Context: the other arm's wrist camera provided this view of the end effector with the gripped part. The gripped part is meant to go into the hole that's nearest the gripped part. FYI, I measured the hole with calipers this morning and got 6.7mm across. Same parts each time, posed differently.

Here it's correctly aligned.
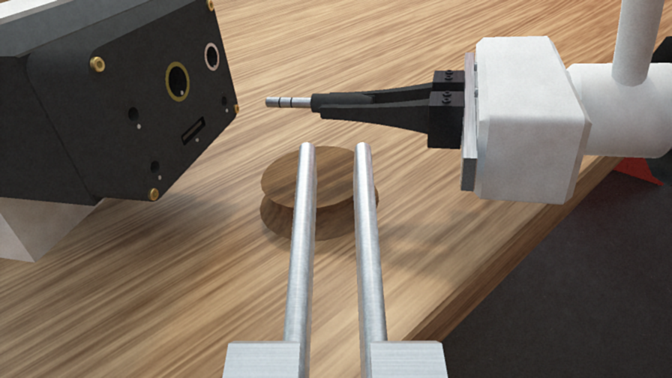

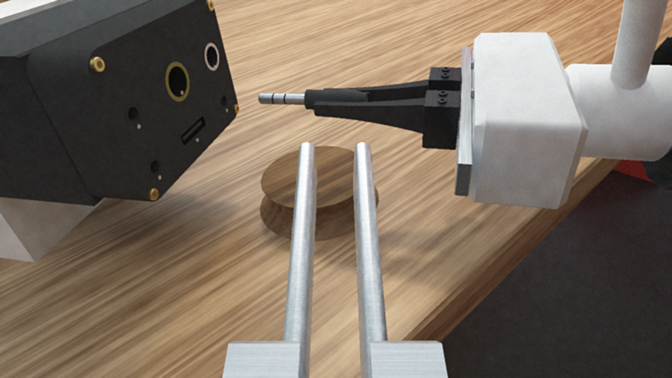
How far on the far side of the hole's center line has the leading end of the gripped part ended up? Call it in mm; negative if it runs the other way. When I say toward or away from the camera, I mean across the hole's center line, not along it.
-5
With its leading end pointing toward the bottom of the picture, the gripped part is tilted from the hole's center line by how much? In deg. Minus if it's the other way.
0
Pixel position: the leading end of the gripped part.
[259, 98]
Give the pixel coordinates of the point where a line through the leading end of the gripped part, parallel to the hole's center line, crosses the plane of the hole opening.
[219, 98]
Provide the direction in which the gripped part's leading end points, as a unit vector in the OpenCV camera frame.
[-0.96, -0.06, 0.26]
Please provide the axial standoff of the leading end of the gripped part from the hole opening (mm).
27
